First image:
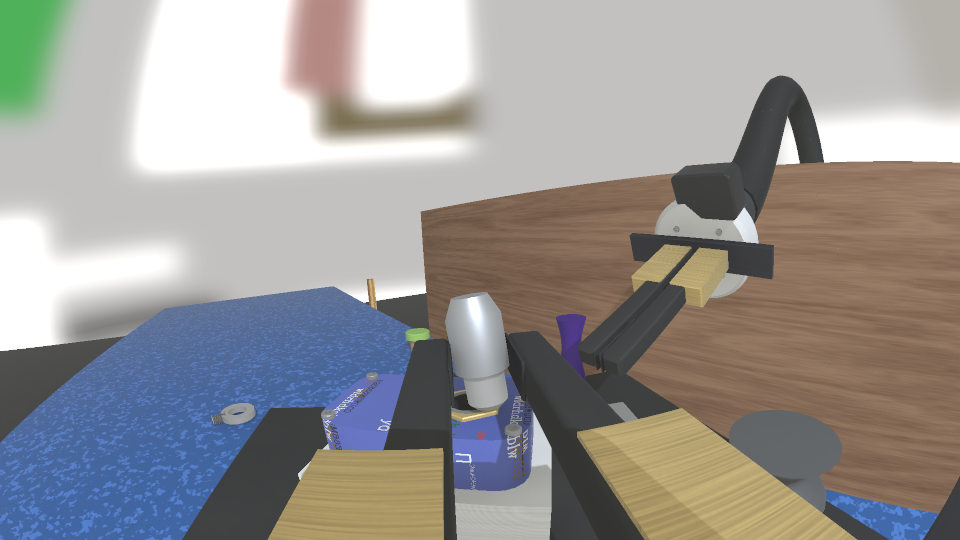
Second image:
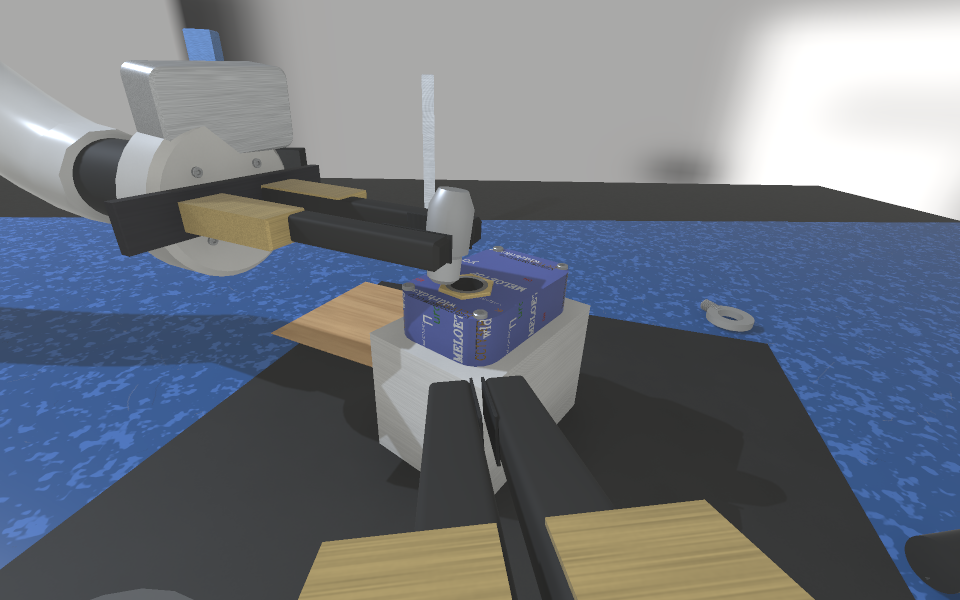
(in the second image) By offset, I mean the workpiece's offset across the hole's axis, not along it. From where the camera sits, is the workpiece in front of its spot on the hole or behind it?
in front
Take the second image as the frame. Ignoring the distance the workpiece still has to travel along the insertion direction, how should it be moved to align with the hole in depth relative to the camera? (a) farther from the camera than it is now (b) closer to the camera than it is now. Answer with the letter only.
a
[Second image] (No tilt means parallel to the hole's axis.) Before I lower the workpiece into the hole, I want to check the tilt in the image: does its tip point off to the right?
No
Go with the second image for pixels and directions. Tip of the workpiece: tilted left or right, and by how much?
Left by 7°
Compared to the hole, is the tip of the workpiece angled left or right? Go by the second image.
Left.
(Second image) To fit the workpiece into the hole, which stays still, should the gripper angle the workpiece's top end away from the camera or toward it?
Angle the top end 4 degrees toward the camera.
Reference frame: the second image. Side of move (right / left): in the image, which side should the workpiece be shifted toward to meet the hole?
Right
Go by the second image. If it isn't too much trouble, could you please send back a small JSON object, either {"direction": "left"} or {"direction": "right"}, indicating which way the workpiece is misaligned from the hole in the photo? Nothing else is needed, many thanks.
{"direction": "left"}
